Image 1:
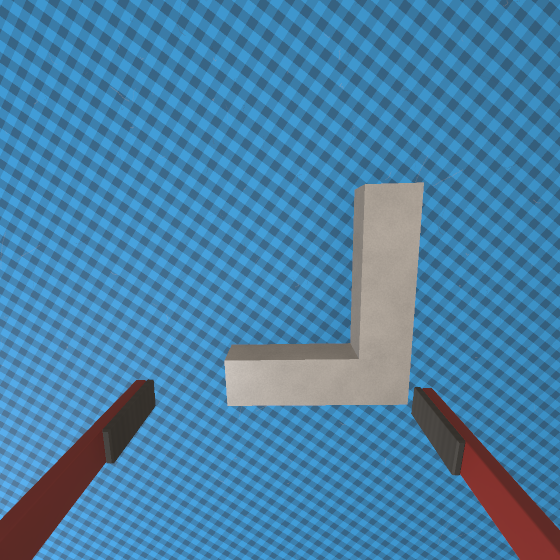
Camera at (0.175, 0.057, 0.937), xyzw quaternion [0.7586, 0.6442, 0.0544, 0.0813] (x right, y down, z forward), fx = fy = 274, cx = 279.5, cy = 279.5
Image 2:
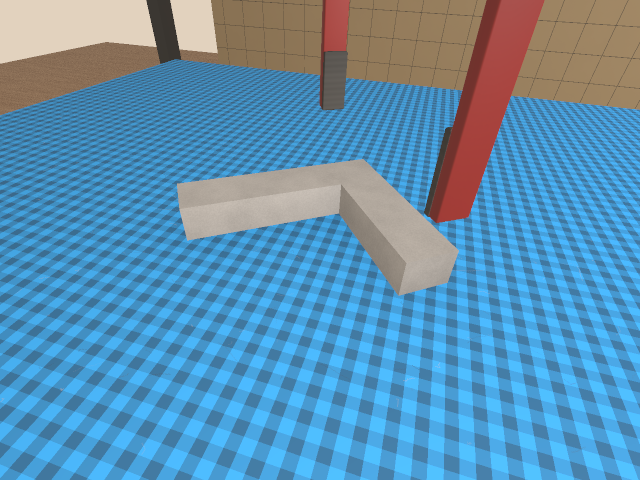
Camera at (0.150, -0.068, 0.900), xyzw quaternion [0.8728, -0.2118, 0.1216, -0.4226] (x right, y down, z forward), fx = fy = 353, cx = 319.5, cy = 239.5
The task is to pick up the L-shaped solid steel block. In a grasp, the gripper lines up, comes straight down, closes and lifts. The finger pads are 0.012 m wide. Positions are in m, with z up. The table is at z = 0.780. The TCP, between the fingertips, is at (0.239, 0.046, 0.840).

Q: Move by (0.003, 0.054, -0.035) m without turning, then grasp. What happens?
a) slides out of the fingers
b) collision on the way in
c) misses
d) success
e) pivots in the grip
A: c

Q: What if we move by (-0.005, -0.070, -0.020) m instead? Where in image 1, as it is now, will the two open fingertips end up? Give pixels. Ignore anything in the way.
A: (30, 377) and (241, 383)

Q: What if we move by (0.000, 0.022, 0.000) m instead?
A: (210, 384) and (471, 392)

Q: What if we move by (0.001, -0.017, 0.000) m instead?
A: (114, 399) and (367, 407)

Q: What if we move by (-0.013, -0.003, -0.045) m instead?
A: (181, 322) and (366, 327)

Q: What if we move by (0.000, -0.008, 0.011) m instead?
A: (120, 412) and (402, 421)

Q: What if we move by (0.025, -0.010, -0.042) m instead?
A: (184, 389) and (364, 394)

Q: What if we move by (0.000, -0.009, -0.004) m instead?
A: (138, 389) and (384, 396)
